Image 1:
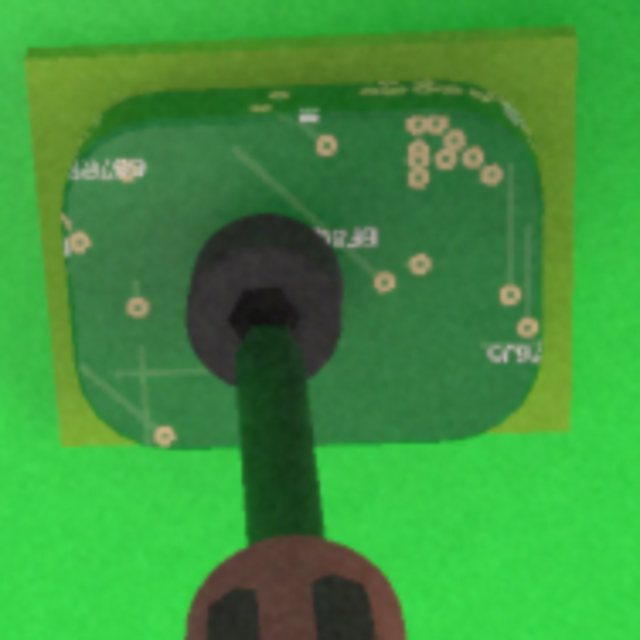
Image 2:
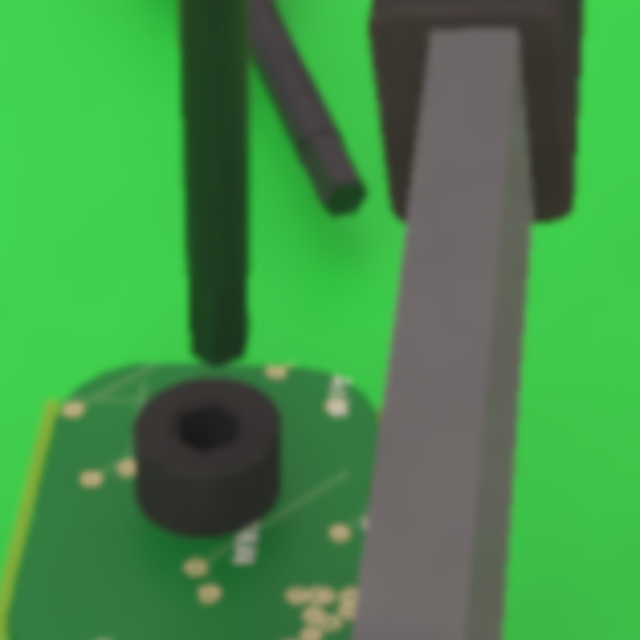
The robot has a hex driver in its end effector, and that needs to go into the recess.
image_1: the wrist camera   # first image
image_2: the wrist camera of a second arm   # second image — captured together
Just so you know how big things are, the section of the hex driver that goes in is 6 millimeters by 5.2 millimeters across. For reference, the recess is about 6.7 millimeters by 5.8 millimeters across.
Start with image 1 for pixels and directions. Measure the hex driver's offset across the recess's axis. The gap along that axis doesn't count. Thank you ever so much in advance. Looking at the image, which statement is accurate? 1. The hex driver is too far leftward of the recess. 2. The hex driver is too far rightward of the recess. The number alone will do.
2
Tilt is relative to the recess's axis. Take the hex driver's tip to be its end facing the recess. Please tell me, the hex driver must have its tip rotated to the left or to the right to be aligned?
To the right.
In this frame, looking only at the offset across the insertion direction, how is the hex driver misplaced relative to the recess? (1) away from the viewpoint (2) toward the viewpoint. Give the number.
2
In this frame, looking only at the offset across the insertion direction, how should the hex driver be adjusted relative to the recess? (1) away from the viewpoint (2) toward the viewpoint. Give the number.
1
